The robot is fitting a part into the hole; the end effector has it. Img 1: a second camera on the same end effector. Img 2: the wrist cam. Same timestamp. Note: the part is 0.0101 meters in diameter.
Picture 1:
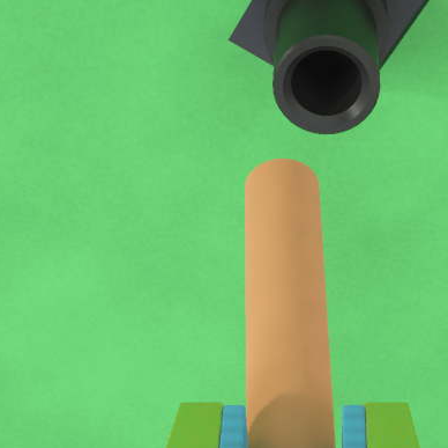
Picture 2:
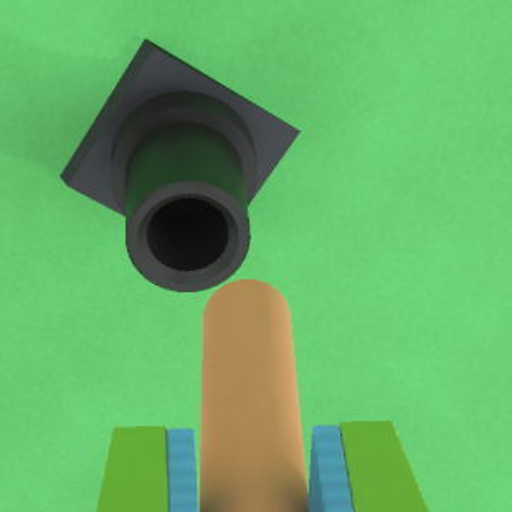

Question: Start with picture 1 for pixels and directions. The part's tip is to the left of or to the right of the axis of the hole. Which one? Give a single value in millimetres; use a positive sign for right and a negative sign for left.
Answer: -6
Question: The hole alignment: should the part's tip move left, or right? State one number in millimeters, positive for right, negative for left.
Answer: 6
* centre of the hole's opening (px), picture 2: [188, 239]
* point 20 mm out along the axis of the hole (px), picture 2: [193, 322]
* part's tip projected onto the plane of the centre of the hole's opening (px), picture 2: [235, 222]
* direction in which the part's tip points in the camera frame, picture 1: [-0.04, -0.80, 0.59]
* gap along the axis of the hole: 23 mm
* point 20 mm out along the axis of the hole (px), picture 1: [326, 160]
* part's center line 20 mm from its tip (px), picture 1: [285, 296]
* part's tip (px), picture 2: [246, 320]
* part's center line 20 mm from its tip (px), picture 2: [249, 394]
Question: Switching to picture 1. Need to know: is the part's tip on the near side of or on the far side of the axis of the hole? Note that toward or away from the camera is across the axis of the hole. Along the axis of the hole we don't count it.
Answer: far side
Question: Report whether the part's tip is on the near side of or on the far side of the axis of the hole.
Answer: far side
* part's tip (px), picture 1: [282, 187]
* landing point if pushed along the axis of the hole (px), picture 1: [286, 101]
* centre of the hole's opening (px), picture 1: [326, 87]
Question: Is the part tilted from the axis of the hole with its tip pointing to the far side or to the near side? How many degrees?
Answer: 8.7 deg to the near side
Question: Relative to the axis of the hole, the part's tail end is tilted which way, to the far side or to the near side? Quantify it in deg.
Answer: 8.7 deg to the far side
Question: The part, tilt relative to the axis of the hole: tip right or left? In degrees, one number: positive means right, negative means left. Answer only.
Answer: -2.8
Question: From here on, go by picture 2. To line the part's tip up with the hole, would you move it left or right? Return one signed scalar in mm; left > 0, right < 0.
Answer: 6
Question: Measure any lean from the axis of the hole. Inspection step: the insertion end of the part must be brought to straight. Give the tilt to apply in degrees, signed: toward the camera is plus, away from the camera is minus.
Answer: 8.9°
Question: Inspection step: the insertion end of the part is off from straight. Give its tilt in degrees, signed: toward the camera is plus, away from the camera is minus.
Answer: -8.9°
